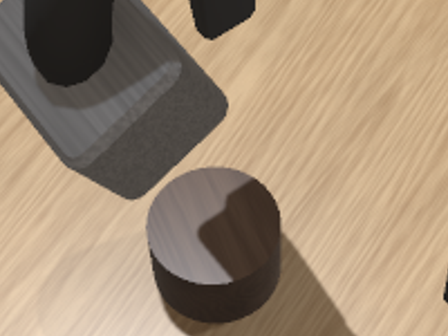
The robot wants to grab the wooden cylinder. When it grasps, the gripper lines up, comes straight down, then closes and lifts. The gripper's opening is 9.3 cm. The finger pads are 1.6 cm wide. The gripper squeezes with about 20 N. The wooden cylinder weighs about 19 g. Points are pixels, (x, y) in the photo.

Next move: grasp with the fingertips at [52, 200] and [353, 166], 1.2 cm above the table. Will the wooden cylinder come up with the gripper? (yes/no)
no
